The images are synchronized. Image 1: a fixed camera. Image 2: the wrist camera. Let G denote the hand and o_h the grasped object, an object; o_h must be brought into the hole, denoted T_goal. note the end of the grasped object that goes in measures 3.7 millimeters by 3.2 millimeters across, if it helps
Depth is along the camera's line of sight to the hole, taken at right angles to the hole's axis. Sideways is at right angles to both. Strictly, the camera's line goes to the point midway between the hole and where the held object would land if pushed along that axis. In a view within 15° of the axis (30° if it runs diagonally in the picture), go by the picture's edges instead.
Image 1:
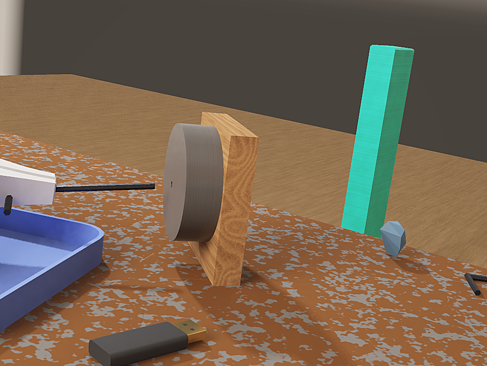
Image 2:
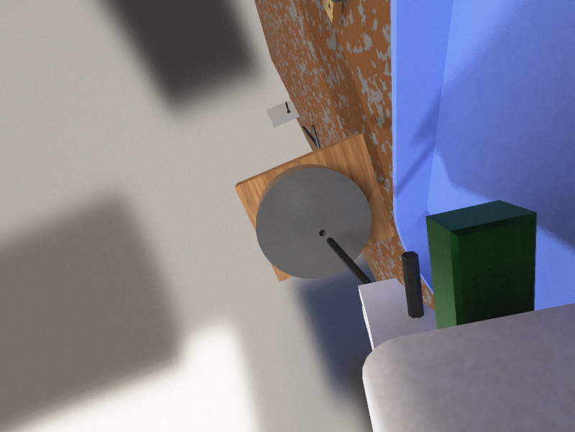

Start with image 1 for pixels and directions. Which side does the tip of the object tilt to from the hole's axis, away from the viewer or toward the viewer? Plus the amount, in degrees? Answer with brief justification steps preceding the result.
If it were straight, the object would be seen about 80° from end-on
It's seen about 83° from end-on
Its tail end leans 83 - 80 = 3° away from the viewer, so its tip points toward the viewer
Answer: Toward, 3 deg
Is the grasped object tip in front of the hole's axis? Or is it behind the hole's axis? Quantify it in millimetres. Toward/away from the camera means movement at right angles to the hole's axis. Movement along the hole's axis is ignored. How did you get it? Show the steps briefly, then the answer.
Image 1: tip at (154, 185), hole at (171, 184)
Image 2: tip at (329, 240), hole at (322, 233)
Let g be the gap along the axis, d the offset away from image 1's camera, and s the offset downward in image 1
s ≈ 1.2 mm
In image 1 it looks 9.3 mm out along the axis: 0.98 g + 0.19 d = 9.3
In image 2 it looks 5.0 mm out along the axis: 0.39 g + 0.91 d - 0.13 s = 5.0
Solving: g = 9.2 mm, d = 1.7 mm
Answer: Behind, 1.7 mm
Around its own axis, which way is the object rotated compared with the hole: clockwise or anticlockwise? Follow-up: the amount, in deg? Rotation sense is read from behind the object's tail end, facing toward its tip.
Unclear from this view: probably between 22 deg clockwise and 16 deg anticlockwise. I'd look again from closer, or from another side.
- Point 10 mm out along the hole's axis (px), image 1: (153, 183)
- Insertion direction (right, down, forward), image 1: [0.96, 0.05, 0.28]
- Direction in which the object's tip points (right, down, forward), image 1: [0.97, -0.03, 0.24]
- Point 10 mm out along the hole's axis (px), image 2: (326, 239)
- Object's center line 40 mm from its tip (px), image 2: (361, 276)
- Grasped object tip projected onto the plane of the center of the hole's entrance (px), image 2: (326, 234)
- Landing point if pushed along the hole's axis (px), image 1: (170, 186)
